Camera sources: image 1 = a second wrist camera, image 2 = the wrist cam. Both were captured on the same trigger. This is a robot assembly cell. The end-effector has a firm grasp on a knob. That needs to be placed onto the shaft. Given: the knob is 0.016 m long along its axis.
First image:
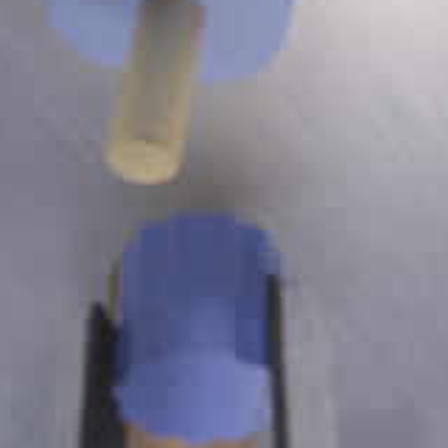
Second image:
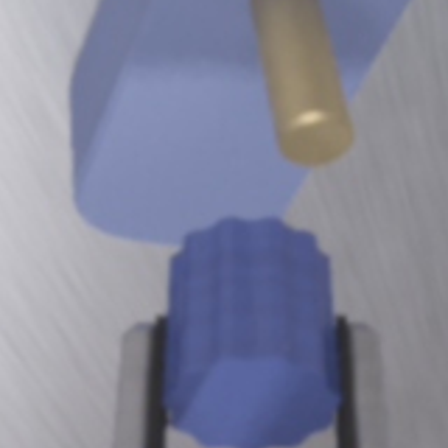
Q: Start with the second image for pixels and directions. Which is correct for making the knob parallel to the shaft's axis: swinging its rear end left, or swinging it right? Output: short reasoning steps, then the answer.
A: Leading end at (249, 267)
10 mm back along its center line: (250, 349)
If it were straight, that would be at (262, 349)
The difference has a component of 12.2 px left
At about 10.25 px/mm, that's 12.2 / 10.25 = 1.2 mm
Its rear end leans asin(1.2 / 10) = 7° that way, so its leading end points right
=> Right

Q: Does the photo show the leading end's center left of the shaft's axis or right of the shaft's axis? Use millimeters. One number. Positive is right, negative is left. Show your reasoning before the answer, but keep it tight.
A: Leading end at (249, 267), shaft at (316, 143)
Gap along the axis ≈ 15.0 mm
Pushed straight on, it lands at (231, 159)
Its miss has a component of 86.2 px left
Scale that way ≈ 8.92 px/mm
Offset = 86.2 / 8.92 = 9.7 mm
=> -9.7
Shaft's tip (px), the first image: (141, 162)
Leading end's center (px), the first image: (201, 259)
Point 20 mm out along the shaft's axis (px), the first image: (111, 310)
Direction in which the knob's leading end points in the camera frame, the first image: [0.01, -0.69, 0.73]
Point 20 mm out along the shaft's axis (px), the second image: (350, 288)
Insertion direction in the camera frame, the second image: [-0.13, -0.68, 0.72]
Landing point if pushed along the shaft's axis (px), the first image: (217, 149)

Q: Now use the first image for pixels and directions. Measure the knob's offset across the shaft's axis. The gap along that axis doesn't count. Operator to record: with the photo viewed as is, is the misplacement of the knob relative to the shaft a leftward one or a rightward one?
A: Rightward

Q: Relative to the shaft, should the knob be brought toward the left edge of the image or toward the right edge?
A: It should be brought toward the left edge.

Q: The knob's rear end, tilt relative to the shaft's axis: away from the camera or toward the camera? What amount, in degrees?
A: Toward, 3°
